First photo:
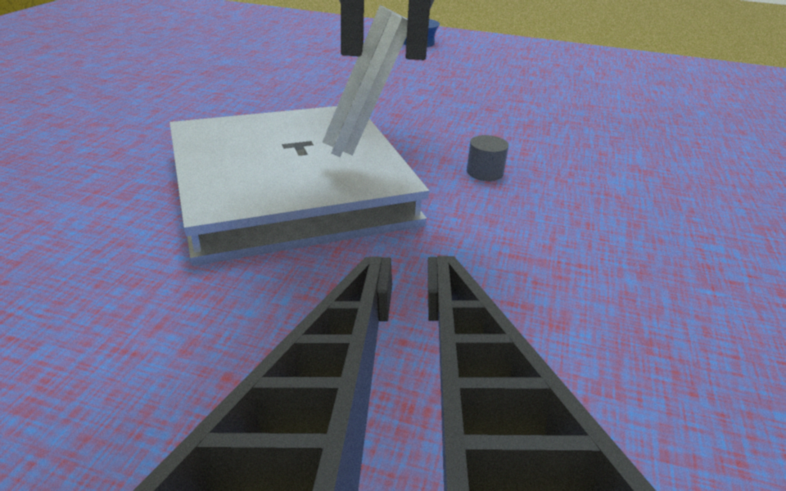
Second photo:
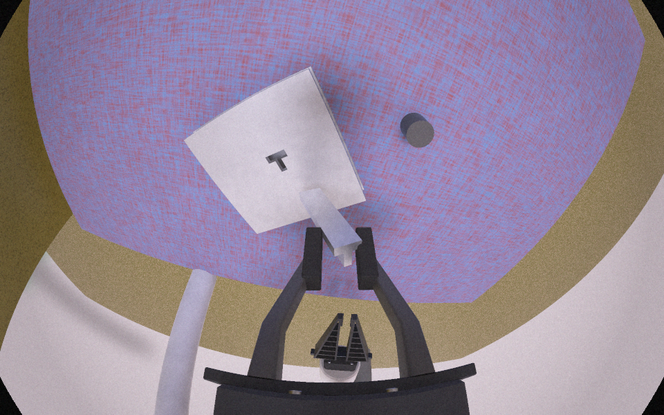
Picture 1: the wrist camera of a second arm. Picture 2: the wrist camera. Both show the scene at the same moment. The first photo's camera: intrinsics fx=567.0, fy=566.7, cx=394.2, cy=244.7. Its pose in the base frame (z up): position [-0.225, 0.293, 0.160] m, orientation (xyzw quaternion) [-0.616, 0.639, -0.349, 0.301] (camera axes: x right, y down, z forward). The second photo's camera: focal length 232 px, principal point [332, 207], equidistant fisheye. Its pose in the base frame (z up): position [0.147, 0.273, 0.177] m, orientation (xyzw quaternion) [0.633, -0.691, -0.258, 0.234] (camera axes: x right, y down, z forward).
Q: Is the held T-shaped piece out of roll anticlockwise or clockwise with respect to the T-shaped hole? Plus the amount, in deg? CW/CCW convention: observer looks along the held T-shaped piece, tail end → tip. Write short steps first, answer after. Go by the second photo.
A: Across its tip, its midline runs from [300, 201] to [320, 197]
Matched to the T-shaped hole, that would run from [301, 204] to [319, 193]
So it's rolled about 22° clockwise
So: 22° clockwise

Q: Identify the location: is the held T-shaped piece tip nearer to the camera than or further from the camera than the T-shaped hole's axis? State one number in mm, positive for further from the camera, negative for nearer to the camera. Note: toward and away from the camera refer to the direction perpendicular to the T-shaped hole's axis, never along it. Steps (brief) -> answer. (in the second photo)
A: The second photo: tip at [310, 199], T-shaped hole at [279, 162]
The first photo: tip at [336, 150], T-shaped hole at [299, 148]
Let g be the gap along the axis, d the offset away from the second photo's camera, and s the offset to the right in the second photo
s ≈ 30.0 mm
In the second photo it looks 18.9 mm out along the axis: 0.53 g + 0.84 d - 0.13 s = 18.9
In the first photo it looks -1.4 mm out along the axis: 0.9 g - 0.38 d - 0.2 s = -1.4
Solving: g = 13.1 mm, d = 18.9 mm
So: 18.9

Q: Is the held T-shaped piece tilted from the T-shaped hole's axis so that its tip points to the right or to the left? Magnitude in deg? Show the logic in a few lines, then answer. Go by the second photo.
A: Tip at [310, 199]
50 mm back along its center line: [334, 235]
If it were straight, that would be at [304, 248]
The difference has a component of 25.4 px to the right
At about 1.58 px/mm, that's 25.4 / 1.58 = 16.1 mm
Its tail end leans asin(16.1 / 50) = 19° that way, so its tip points to the left
So: 19° left

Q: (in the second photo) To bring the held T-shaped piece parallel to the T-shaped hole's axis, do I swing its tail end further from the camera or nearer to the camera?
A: Further
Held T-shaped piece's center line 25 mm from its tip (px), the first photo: [356, 104]
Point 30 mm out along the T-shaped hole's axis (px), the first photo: [297, 96]
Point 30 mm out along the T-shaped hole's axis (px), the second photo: [271, 184]
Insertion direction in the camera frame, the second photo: [0.00, -0.65, 0.76]
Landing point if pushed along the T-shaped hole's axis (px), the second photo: [311, 189]
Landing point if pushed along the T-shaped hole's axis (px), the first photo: [337, 173]

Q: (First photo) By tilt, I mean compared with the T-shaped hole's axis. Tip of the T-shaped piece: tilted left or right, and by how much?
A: Left by 24°

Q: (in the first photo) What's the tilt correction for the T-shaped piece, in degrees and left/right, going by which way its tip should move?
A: 24° right
